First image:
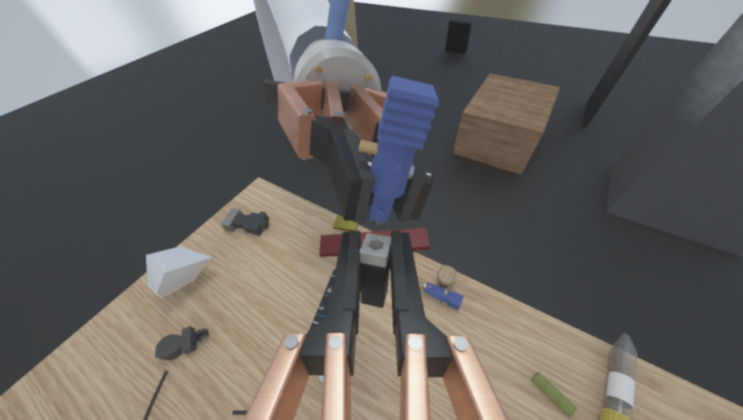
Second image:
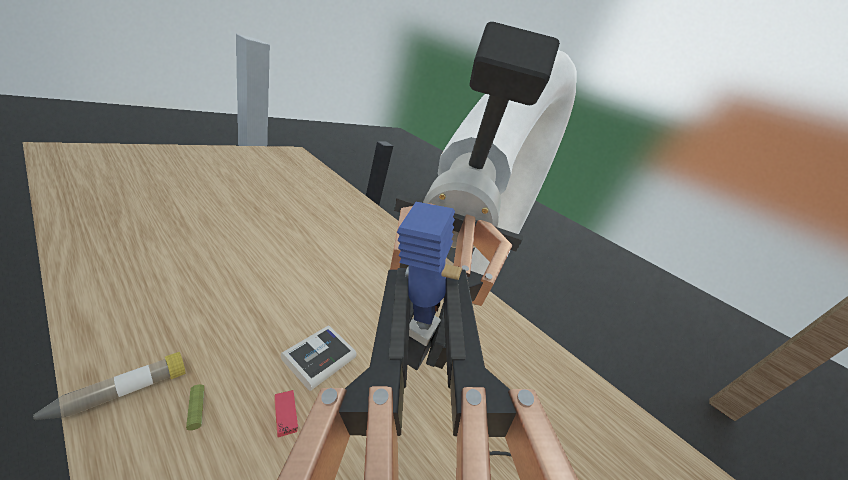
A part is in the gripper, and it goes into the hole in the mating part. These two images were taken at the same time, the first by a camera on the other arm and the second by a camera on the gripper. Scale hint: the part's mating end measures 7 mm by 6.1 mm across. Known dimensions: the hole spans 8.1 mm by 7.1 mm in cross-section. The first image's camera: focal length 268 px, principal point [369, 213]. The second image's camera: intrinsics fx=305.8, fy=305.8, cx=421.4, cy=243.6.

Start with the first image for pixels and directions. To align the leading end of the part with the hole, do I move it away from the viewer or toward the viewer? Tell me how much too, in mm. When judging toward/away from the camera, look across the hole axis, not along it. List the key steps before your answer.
The first image: tip at [375, 220], hole at [376, 243]
The second image: tip at [427, 317], hole at [424, 322]
Let g be the gap along the axis, d the offset away from the first image's camera, and s the offset to the right in the first image
s ≈ -0.6 mm
In the first image it looks 10.7 mm out along the axis: 0.73 g + 0.68 d = 10.7
In the second image it looks 2.7 mm out along the axis: 0.51 g - 0.86 d + 0.02 s = 2.7
Solving: g = 11.3 mm, d = 3.6 mm
So: Toward, 3.6 mm
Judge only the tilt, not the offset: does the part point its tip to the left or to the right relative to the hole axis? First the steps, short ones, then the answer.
Tip at [375, 220]
50 mm back along its center line: [406, 110]
If it were straight, that would be at [378, 105]
The difference has a component of 27.9 px to the right
At about 2.94 px/mm, that's 27.9 / 2.94 = 9.5 mm
Its back end leans asin(9.5 / 50) = 11° that way, so its tip points to the left
So: Left
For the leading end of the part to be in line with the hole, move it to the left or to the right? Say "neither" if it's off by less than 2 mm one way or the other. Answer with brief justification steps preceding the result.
Tip at [375, 220], hole at [376, 243]
Gap along the axis ≈ 11.2 mm
Pushed straight in, it lands at [375, 238]
Its miss has a component of 1.2 px to the left
Scale that way ≈ 2.11 px/mm
Offset = 1.2 / 2.11 = 0.6 mm
So: neither
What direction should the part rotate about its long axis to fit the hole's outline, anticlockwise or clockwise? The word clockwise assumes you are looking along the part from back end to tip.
Clockwise
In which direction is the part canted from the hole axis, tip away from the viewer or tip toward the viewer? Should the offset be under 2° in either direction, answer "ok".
Away
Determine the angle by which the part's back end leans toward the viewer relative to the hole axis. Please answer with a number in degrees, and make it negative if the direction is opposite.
3
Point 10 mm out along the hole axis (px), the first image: [376, 227]
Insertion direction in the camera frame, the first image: [-0.01, 0.81, 0.59]
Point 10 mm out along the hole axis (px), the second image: [427, 312]
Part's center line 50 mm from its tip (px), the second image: [427, 234]
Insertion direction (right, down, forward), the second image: [-0.16, 0.68, 0.71]
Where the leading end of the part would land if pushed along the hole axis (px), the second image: [423, 329]
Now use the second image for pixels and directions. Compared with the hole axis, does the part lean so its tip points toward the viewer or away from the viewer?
Toward
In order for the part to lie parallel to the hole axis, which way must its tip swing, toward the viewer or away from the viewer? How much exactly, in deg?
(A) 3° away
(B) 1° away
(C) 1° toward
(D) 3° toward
A
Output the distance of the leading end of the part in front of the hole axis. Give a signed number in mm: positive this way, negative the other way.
3.6
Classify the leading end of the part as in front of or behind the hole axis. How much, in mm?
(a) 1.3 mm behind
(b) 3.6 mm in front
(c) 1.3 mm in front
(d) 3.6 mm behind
b
